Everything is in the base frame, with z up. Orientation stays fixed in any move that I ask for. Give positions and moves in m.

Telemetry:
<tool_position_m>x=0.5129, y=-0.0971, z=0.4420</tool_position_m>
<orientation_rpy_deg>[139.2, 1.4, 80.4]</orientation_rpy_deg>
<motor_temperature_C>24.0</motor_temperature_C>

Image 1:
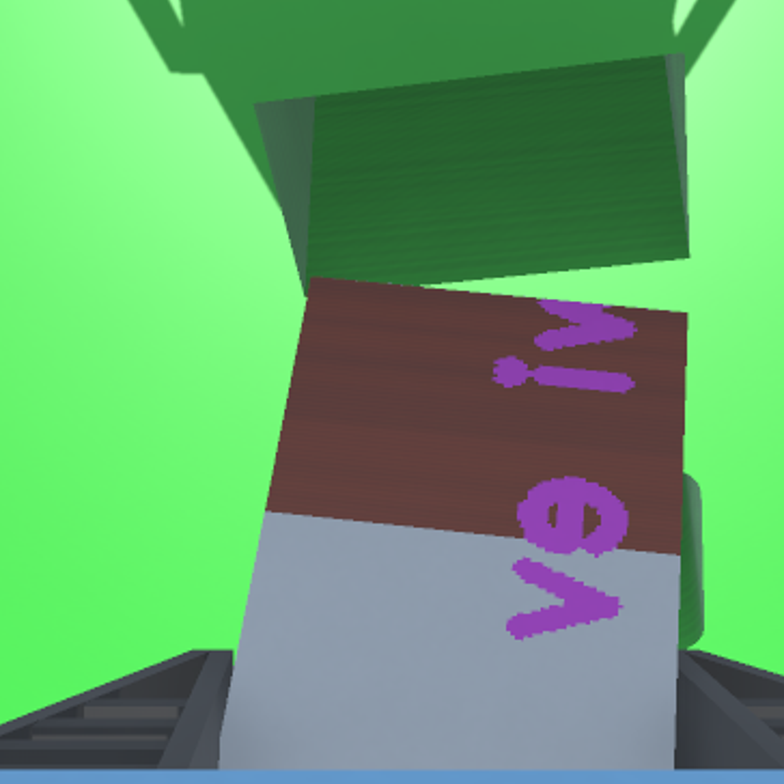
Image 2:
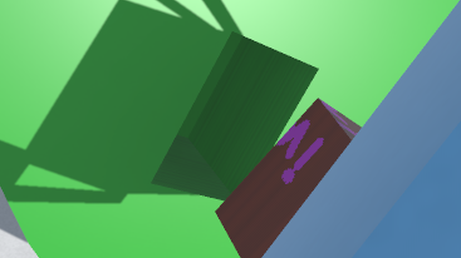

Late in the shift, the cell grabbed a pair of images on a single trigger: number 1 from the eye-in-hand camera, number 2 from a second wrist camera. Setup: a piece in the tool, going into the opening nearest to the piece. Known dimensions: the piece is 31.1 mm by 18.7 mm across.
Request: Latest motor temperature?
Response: 24.0 C

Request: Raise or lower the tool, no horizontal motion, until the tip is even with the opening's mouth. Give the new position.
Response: x=0.5129, y=-0.0971, z=0.4264
